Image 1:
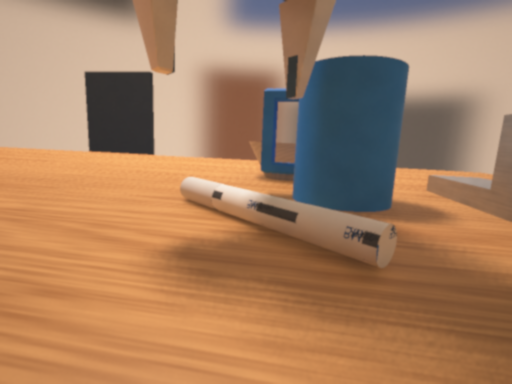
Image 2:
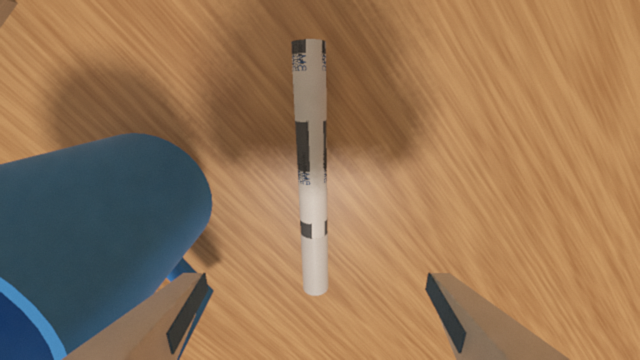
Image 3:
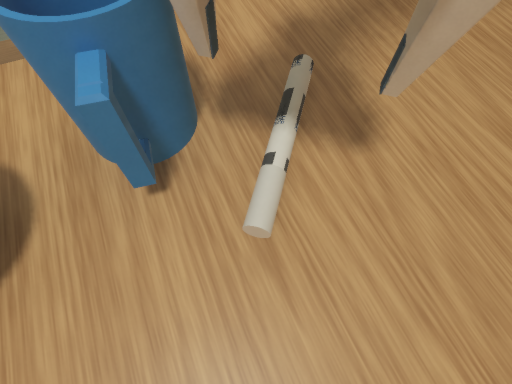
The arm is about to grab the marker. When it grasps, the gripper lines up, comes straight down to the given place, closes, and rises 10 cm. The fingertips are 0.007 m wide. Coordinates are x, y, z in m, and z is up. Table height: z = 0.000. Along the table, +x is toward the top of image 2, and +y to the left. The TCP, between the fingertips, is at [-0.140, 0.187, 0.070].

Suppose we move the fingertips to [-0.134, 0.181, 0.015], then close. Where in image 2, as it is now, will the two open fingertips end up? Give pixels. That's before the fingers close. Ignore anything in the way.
[257, 199] and [399, 200]

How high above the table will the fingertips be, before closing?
0.015 m

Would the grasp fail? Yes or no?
Yes
